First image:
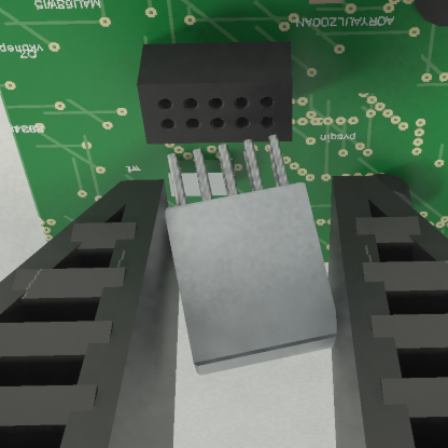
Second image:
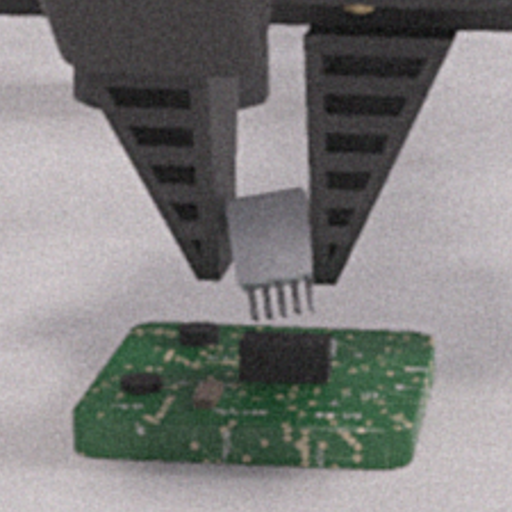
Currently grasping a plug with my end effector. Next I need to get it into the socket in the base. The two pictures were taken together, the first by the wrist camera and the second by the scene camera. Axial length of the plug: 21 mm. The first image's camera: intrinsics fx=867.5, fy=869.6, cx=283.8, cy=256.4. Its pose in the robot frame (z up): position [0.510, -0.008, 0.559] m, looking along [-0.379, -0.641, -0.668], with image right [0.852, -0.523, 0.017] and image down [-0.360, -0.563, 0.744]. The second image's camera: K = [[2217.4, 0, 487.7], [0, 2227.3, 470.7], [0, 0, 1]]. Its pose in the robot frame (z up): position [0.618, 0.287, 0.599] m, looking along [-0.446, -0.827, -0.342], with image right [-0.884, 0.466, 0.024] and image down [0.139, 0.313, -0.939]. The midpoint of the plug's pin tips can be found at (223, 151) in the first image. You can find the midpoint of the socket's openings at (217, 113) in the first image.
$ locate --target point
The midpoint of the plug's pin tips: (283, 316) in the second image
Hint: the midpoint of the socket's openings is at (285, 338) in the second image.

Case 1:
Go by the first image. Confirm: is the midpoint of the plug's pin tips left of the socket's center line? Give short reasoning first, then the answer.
Tip at (223, 151), socket at (217, 113)
Gap along the axis ≈ 3.4 mm
Pushed straight in, it lands at (224, 129)
Its miss has a component of 7.8 px right
Scale that way ≈ 9.8 px/mm
Offset = 7.8 / 9.8 = 0.8 mm
So: no
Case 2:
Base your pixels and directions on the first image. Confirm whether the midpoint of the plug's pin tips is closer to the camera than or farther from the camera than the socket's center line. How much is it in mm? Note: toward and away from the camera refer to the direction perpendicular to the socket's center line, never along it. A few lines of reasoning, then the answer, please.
The first image: tip at (223, 151), socket at (217, 113)
The second image: tip at (283, 316), socket at (285, 338)
Let g be the gap along the axis, d the offset away from the first image's camera, and s the offset to the right in the first image
s ≈ 0.8 mm
In the first image it looks 3.7 mm out along the axis: 0.63 g + 0.78 d - 0.01 s = 3.7
In the second image it looks 3.9 mm out along the axis: 0.96 g + 0.28 d + 0.07 s = 3.9
Solving: g = 3.4 mm, d = 2.0 mm
So: farther, 2.0 mm
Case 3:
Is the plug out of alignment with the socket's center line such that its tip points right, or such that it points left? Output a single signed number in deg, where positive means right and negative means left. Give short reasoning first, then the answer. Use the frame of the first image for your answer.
Tip at (223, 151)
20 mm back along its center line: (265, 343)
If it were straight, that would be at (216, 307)
The difference has a component of 53.2 px right
At about 11.14 px/mm, that's 53.2 / 11.14 = 4.8 mm
Its rear end leans asin(4.8 / 20) = 14° that way, so its tip points left
So: -14
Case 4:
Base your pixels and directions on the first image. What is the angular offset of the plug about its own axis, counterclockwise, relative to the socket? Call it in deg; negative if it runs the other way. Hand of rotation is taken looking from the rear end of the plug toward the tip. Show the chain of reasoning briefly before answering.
Across its tip, its midline runs from (168, 161) to (277, 141)
Matched to the socket, that would run from (168, 161) to (277, 141)
So it's rolled about 0°
So: 0
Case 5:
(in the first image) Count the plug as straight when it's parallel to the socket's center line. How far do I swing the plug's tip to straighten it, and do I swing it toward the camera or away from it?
25°, away from the camera
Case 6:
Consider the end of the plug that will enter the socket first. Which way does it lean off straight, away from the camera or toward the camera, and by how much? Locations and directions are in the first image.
Toward the camera, 25°
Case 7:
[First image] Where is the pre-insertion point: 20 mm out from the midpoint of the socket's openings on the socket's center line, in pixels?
(209, 261)
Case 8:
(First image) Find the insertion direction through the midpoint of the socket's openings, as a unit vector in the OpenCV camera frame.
[-0.02, -0.74, 0.67]
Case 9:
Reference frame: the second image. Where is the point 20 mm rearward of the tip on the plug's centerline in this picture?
(267, 203)
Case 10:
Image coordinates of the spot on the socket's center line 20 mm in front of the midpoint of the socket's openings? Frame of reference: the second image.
(284, 224)
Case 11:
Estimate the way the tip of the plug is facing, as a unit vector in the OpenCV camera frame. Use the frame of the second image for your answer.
[0.15, 0.98, -0.11]
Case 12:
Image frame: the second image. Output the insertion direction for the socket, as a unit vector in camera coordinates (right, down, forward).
[-0.02, 0.94, 0.34]
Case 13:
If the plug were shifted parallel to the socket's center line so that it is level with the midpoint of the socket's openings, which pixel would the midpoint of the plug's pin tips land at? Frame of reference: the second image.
(284, 334)
